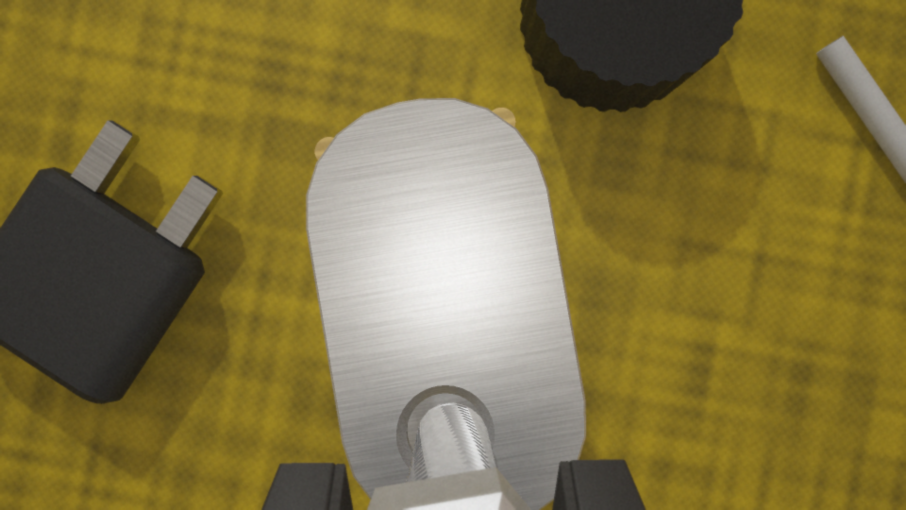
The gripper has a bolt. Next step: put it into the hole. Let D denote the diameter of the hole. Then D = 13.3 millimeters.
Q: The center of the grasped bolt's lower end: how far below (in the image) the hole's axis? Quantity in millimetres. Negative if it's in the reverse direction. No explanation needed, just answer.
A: 0
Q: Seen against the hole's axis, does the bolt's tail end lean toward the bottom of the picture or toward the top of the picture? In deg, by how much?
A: 0 degrees
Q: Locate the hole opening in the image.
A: [445, 434]
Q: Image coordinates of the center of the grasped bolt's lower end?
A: [452, 437]
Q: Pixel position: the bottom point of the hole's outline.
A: [445, 474]
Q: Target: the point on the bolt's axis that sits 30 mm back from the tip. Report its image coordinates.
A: [452, 495]
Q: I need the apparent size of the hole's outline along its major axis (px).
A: 80 px
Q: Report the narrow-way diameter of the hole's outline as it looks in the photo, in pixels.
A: 78 px
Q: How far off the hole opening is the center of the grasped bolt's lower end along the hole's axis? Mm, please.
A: Unclear from nearly end-on: about 0 to 8 mm. A side view would help.
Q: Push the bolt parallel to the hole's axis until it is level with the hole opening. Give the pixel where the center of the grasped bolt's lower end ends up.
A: [452, 435]
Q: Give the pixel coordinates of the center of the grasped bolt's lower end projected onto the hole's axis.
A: [445, 436]
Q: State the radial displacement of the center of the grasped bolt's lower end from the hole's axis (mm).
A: 1 mm
